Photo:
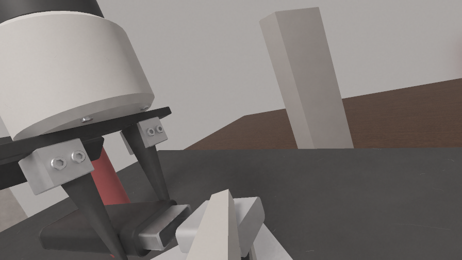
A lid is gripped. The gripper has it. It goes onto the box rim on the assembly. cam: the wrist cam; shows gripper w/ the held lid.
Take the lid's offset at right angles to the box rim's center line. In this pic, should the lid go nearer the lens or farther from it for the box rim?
Nearer
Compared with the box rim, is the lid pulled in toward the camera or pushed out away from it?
Pushed out
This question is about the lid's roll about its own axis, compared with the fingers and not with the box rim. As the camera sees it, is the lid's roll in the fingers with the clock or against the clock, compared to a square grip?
with the clock
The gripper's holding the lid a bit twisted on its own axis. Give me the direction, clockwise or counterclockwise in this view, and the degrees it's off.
Clockwise, 13.2°
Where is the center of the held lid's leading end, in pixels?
[196, 224]
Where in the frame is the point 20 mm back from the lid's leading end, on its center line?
[227, 223]
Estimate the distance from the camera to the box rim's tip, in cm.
13.0 cm
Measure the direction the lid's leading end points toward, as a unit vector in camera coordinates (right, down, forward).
[-0.86, 0.21, 0.46]
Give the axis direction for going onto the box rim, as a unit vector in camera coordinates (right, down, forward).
[-0.86, 0.21, 0.46]
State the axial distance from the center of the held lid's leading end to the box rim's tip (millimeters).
6.1
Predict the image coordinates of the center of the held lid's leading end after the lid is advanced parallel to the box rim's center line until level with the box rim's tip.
[187, 224]
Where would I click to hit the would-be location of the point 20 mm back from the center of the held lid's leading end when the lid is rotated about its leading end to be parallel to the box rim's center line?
[227, 223]
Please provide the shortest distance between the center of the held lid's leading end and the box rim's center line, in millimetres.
8.4
